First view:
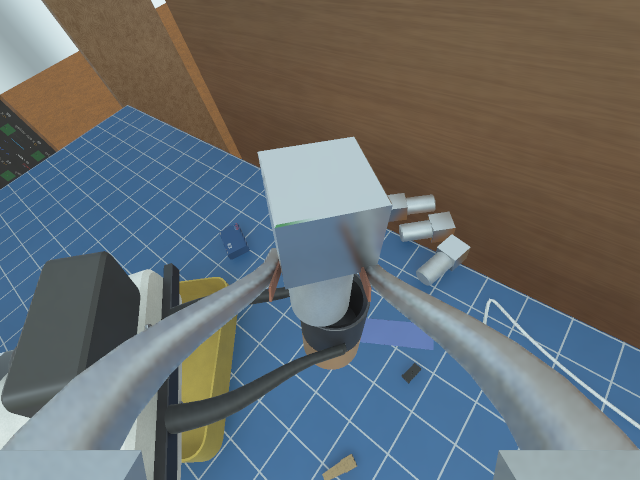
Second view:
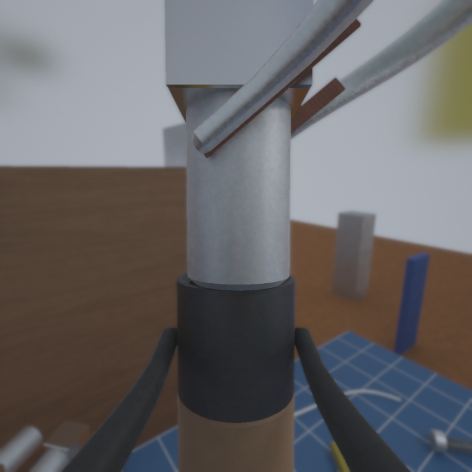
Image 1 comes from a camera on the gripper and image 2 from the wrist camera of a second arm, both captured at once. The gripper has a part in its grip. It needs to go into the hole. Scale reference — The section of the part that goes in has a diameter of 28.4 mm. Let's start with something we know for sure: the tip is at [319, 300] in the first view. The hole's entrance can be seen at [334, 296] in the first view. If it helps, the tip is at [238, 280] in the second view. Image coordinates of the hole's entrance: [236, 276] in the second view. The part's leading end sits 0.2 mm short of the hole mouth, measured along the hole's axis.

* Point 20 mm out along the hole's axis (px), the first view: [335, 274]
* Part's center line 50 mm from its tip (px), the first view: [319, 237]
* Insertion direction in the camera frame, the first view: [0.00, 0.61, 0.79]
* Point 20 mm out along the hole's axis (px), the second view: [236, 211]
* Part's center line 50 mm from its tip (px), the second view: [238, 99]
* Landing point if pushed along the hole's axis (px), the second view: [238, 281]
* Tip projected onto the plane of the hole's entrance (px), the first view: [319, 300]

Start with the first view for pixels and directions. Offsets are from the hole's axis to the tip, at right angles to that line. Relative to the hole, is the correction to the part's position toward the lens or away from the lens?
Away from the lens

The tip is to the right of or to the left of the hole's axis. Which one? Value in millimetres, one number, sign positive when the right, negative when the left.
-7

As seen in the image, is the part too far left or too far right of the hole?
Too far left
